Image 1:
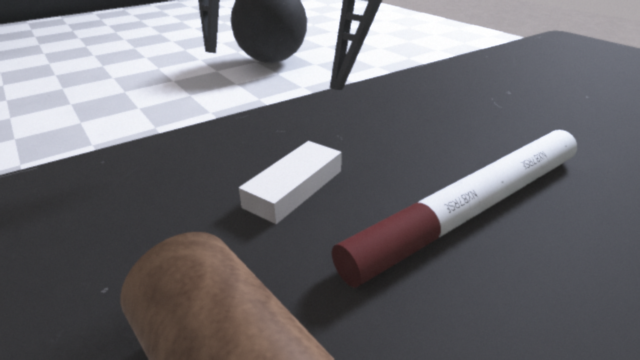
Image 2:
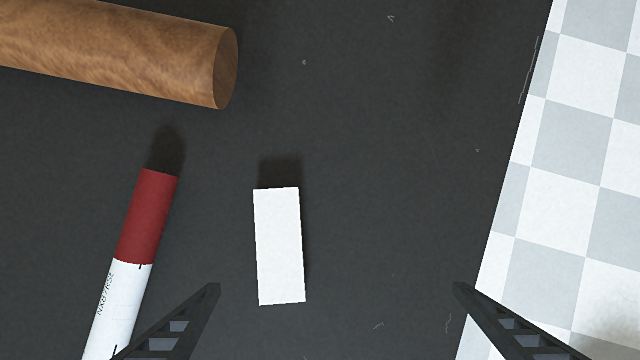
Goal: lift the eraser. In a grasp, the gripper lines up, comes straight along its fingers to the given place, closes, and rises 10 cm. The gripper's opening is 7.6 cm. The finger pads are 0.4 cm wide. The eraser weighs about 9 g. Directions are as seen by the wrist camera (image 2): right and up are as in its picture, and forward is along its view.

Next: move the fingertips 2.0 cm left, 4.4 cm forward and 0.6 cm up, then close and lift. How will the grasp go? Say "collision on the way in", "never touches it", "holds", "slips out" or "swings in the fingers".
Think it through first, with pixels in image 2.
Open fingertips: (203, 243) and (371, 243)
Their height above the table: 0.7 cm
Way in: clear.
The fingers overlap it by 0.5 cm from their tips.
Width at the pads: 2.0 cm
Once gripped, the pads press on it head-on.
Weight: about 9 g
Center of mass: (279, 243)
The pads can hold that.
Answer: holds

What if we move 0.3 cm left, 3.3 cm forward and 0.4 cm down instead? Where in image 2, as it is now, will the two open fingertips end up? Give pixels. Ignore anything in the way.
(237, 273) and (416, 273)

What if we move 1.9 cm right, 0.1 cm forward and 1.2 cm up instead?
(281, 250) and (509, 250)

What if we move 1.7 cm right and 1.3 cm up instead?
(272, 246) and (502, 247)

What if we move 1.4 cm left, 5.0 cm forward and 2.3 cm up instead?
(221, 206) and (382, 206)

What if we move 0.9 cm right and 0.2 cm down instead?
(249, 293) and (480, 292)
